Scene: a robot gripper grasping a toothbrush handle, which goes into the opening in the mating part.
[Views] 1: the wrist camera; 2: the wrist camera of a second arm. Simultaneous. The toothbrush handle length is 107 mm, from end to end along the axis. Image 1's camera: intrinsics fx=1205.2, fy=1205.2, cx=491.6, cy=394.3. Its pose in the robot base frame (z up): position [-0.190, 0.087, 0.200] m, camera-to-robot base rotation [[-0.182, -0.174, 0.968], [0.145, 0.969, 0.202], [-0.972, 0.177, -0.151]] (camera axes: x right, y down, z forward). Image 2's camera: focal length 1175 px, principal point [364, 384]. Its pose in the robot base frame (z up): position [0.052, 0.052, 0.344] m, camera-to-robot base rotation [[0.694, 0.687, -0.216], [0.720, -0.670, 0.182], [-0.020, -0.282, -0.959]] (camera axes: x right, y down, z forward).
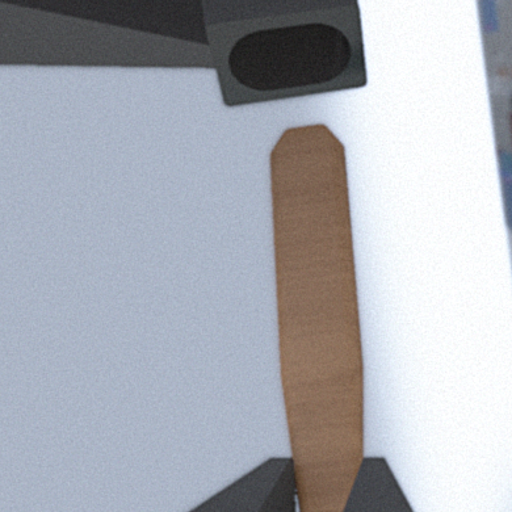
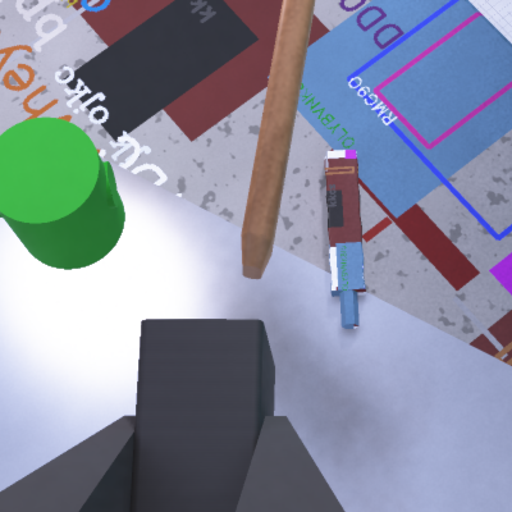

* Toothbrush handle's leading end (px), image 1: [305, 130]
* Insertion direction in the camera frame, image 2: [0.00, 0.96, -0.27]
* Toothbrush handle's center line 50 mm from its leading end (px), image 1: [326, 435]
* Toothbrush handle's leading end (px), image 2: [251, 272]
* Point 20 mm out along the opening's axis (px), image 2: [217, 208]
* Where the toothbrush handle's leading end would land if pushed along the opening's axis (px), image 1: [296, 83]
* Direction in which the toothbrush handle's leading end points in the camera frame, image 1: [-0.12, -0.89, 0.44]

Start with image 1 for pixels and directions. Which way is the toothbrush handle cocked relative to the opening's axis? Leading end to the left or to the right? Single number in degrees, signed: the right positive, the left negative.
5.5

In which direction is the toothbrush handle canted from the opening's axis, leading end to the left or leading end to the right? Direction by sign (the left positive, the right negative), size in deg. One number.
-5.5

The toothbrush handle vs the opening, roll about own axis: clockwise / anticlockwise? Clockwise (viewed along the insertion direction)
Anticlockwise
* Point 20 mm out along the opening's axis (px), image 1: [307, 149]
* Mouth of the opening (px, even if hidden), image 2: [212, 345]

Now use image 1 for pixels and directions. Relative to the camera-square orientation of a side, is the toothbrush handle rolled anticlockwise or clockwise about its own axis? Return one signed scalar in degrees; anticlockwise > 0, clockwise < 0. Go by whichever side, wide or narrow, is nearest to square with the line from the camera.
9.4
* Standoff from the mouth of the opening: 10.6 mm

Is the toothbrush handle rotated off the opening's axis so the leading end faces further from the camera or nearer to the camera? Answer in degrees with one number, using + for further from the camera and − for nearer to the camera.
-8.5

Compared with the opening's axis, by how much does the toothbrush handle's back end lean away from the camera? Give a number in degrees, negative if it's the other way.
8.5

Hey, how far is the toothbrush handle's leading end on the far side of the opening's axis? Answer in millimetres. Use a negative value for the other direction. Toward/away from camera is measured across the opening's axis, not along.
5.0

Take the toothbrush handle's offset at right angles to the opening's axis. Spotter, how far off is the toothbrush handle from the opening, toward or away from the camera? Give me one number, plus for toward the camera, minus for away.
-5.0 mm
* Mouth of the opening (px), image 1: [290, 57]
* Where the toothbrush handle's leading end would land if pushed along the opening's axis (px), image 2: [249, 346]
